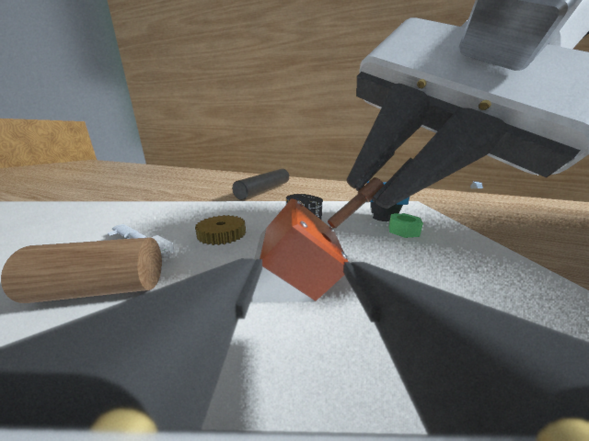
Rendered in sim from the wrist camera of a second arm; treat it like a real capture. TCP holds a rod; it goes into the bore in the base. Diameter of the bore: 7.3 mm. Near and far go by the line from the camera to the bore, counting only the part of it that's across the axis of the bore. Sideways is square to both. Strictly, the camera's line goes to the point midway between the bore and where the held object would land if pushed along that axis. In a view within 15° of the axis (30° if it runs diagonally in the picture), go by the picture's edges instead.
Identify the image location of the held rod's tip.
[330, 225]
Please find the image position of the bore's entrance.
[326, 237]
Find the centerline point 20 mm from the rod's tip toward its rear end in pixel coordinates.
[357, 202]
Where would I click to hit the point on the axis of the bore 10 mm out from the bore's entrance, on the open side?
[338, 224]
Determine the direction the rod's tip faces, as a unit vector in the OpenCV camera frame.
[-0.76, 0.65, -0.01]
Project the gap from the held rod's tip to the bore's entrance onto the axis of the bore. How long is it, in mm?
6.4 mm
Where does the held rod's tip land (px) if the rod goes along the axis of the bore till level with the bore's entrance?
[322, 233]
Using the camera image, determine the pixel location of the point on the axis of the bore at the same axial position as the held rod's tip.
[334, 229]
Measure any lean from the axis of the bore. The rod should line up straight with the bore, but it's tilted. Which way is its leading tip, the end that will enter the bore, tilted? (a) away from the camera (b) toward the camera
b
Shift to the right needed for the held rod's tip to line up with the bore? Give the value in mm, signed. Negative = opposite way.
3.3
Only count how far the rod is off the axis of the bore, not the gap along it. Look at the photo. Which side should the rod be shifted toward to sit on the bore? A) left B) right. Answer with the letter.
B
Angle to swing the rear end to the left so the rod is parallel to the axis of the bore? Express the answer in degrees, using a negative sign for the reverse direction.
5
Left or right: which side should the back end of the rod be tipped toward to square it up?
Left
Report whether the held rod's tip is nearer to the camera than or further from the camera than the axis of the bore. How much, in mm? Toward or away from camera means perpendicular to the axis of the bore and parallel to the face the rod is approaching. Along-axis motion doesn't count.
Unclear from this view: probably between 4.0 mm nearer and 6.0 mm further. I'd look again from closer, or from another side.
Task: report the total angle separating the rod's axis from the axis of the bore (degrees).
18
